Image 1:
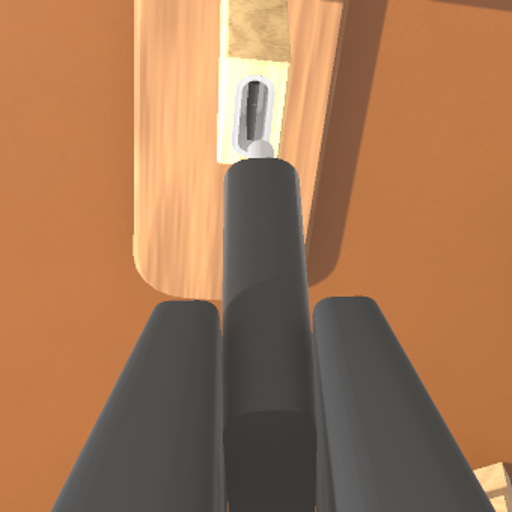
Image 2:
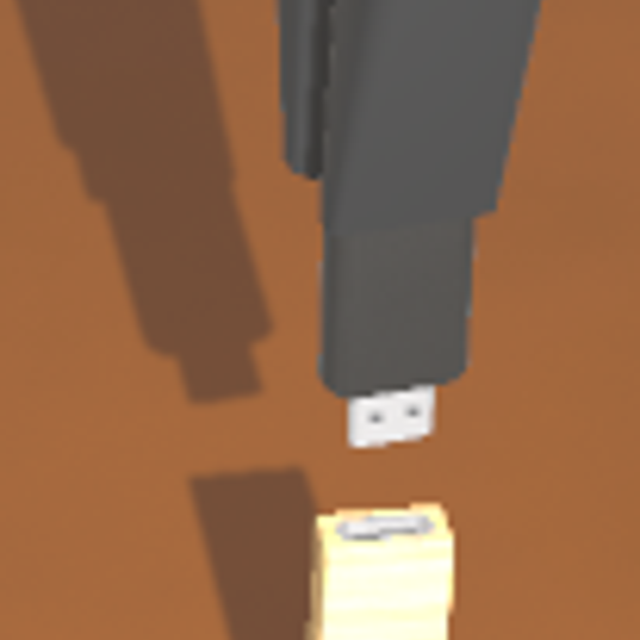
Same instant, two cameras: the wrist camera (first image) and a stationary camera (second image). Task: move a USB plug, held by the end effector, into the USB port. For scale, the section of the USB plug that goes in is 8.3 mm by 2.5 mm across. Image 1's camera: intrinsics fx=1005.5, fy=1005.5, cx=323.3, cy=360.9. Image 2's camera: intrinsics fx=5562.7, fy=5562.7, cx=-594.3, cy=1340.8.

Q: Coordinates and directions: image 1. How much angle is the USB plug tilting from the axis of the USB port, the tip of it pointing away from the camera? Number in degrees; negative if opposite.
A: 1.3
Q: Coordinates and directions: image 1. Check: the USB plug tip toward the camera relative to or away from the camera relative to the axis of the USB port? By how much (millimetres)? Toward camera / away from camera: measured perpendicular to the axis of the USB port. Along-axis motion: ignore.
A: away, 0.1 mm
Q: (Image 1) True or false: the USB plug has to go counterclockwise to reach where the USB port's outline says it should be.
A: False.
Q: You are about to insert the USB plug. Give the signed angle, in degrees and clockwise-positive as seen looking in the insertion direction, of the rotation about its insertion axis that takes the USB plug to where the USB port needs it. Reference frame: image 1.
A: +6.6°
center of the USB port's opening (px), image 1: (253, 117)
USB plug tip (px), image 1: (261, 175)
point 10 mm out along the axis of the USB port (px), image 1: (254, 174)
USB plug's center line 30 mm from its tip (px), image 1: (268, 405)
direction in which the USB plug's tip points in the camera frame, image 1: [-0.06, -0.70, 0.71]
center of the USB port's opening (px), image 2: (384, 527)
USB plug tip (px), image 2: (389, 436)
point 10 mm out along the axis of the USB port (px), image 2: (391, 441)
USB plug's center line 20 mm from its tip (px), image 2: (397, 257)
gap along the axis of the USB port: 10.1 mm
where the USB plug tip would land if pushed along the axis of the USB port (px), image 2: (383, 523)
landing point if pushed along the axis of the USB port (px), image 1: (259, 118)
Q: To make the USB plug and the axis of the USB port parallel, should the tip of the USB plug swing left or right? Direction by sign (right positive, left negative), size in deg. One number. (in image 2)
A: -1.3
